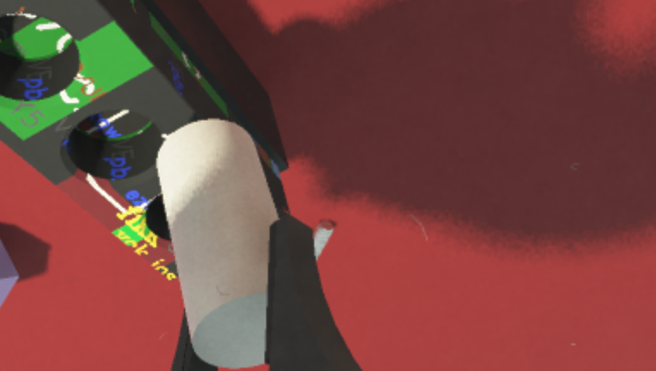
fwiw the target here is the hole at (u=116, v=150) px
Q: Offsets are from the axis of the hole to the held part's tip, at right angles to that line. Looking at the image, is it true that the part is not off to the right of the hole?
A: No
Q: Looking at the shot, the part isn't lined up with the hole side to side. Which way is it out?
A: Right
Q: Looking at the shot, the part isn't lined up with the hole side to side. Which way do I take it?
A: Left
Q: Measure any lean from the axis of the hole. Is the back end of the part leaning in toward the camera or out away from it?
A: toward
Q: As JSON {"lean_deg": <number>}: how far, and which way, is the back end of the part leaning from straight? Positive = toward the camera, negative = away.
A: {"lean_deg": 3.0}
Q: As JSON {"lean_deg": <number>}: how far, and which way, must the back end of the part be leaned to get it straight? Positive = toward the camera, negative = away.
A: {"lean_deg": -3.0}
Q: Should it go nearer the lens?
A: No
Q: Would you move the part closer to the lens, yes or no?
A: No
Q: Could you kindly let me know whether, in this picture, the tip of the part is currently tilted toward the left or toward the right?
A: The tip is tilted toward the left.
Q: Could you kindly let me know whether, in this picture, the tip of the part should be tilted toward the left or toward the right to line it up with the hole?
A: The tip should be tilted toward the right.
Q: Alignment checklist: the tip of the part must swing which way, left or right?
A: right
